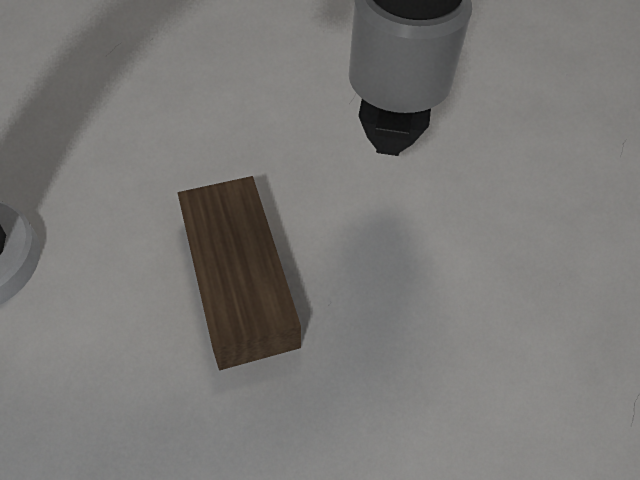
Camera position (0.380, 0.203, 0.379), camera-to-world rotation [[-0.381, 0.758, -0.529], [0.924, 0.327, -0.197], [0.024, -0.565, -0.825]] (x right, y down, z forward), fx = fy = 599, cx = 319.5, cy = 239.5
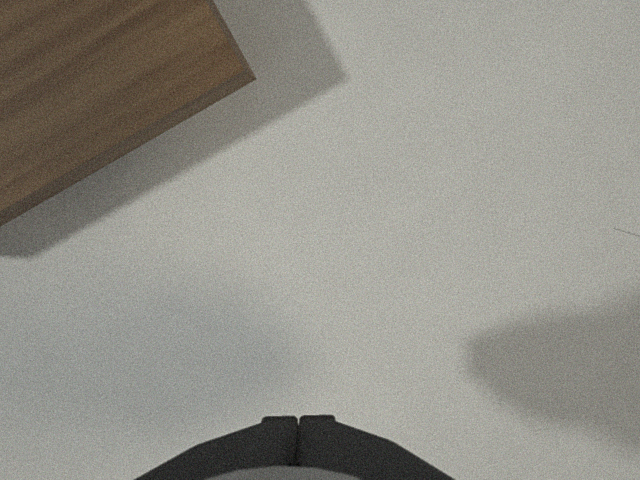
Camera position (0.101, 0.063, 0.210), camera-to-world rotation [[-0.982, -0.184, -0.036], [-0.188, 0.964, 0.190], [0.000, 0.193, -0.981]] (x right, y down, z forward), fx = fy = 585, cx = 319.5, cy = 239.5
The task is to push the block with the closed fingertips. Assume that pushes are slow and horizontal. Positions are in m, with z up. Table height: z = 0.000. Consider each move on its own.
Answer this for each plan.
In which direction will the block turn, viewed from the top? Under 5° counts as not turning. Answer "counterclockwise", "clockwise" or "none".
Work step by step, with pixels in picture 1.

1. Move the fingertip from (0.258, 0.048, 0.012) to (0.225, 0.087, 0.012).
Center of mass: (236, 267)
Path: (162, 335) to (236, 316)
Looking along the push, its line passes 0.034 m right of the center of mass.
Pushing on the right turns it counterclockwise.
Answer: counterclockwise

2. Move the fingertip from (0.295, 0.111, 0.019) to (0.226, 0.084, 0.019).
Center of mass: (236, 267)
Path: (218, 420) to (232, 310)
Looking along the push, its line passes 0.001 m right of the center of mass.
That leaves almost no lever to turn it.
Answer: none

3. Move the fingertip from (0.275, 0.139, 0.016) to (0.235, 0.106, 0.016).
Center of mass: (236, 267)
Path: (275, 408) to (255, 335)
The line of the push goes through the center of mass.
That leaves almost no lever to turn it.
Answer: none
